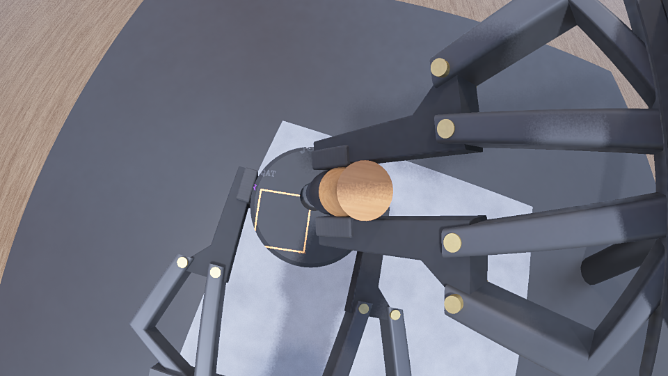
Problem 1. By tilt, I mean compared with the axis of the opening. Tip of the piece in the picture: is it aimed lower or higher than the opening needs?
higher
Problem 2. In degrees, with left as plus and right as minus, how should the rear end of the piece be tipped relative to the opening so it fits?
+6°
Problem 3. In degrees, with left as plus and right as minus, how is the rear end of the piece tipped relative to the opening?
-6°
